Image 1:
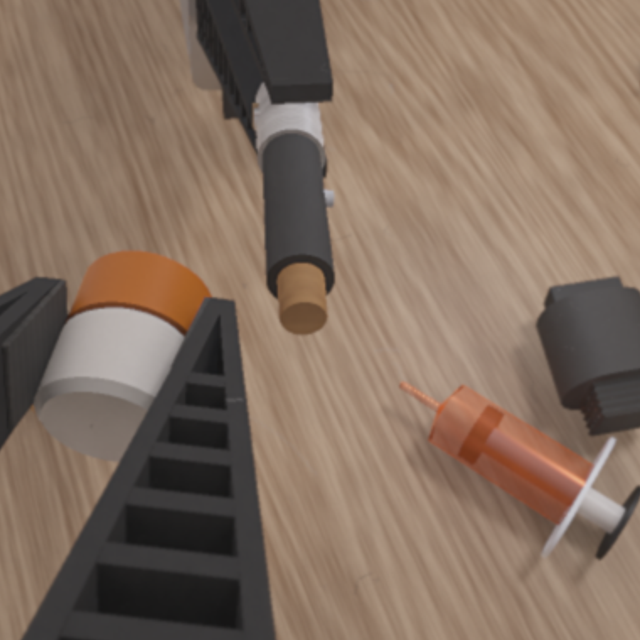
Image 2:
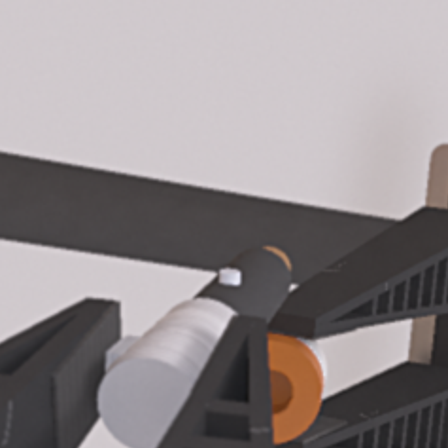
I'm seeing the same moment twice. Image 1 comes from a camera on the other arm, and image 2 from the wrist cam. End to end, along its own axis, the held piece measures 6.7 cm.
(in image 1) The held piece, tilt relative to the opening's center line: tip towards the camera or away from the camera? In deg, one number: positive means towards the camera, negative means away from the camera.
7
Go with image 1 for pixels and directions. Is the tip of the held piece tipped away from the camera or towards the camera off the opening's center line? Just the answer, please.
towards
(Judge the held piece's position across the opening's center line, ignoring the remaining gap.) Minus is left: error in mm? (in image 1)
24.0 mm
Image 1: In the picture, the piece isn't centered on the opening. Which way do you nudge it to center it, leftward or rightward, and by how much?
Leftward, 24.0 mm
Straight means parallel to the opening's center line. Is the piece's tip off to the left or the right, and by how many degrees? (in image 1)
The right, 9°
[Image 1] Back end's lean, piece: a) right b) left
b
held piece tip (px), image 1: [303, 319]
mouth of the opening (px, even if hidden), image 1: [149, 296]
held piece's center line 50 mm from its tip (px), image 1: [290, 142]
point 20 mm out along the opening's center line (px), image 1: [178, 209]
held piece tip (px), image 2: [270, 266]
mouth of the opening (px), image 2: [269, 392]
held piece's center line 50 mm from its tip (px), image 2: [191, 357]
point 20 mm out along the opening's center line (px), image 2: [256, 418]
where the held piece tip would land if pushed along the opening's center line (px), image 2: [270, 266]
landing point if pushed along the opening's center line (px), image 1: [303, 323]
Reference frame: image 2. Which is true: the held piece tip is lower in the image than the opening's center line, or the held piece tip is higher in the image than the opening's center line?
higher
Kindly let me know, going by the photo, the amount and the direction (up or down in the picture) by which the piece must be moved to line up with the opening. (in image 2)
Down, 24.1 mm
